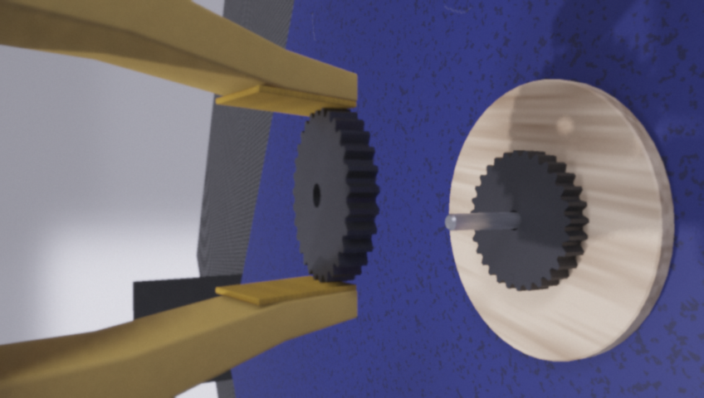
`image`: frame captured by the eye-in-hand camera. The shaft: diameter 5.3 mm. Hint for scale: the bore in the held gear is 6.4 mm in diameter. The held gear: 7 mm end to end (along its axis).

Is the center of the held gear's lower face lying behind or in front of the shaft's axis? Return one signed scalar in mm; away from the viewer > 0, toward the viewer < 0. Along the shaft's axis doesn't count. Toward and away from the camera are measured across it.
-3.5
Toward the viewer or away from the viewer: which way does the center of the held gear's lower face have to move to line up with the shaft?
away
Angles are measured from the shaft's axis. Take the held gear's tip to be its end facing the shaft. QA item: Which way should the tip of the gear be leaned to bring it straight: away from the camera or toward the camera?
The tip should be leaned 1.8° away from the camera.
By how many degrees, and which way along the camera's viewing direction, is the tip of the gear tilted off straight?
1.8° toward the camera
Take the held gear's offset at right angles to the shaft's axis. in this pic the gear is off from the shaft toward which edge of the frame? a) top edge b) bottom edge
a
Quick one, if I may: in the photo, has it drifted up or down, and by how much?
Up, 8.0 mm
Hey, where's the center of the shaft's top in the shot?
[448, 222]
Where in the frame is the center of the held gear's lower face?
[343, 195]
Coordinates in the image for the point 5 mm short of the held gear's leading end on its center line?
[325, 195]
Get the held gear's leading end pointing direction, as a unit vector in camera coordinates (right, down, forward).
[0.92, -0.01, 0.38]
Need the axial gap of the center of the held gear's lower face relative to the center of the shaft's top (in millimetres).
35.9
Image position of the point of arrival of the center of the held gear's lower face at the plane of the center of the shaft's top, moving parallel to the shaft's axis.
[455, 195]
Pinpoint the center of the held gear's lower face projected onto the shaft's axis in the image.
[338, 225]
